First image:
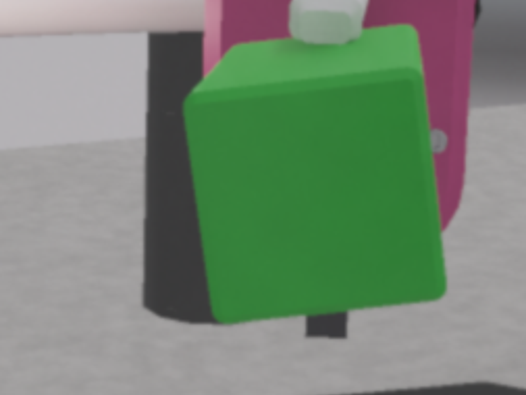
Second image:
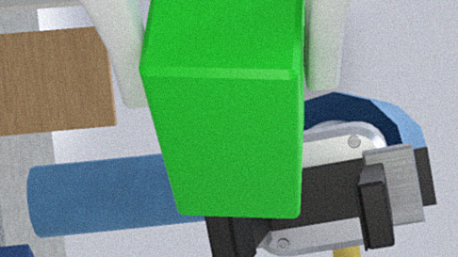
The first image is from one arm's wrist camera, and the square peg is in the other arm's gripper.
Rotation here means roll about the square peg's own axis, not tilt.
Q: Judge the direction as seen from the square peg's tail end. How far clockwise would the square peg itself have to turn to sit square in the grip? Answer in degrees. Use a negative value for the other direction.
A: -9

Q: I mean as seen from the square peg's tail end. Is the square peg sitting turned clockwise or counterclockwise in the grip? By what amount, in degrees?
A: Clockwise, 9°

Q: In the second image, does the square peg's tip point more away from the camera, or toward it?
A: Away

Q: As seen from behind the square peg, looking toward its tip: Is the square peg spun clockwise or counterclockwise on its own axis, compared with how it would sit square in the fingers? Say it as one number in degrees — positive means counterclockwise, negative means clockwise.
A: -9

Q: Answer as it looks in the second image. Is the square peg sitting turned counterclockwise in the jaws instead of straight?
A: No
